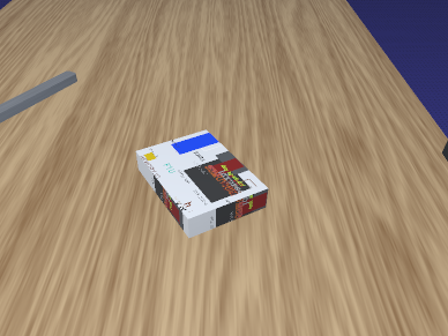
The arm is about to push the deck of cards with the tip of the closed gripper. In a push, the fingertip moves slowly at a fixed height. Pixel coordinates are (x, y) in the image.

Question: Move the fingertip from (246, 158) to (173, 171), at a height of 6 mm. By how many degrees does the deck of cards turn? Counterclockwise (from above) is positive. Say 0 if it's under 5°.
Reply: 45

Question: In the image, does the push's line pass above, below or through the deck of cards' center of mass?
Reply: Above it

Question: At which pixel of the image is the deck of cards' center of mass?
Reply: (198, 178)

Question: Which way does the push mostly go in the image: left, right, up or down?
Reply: left
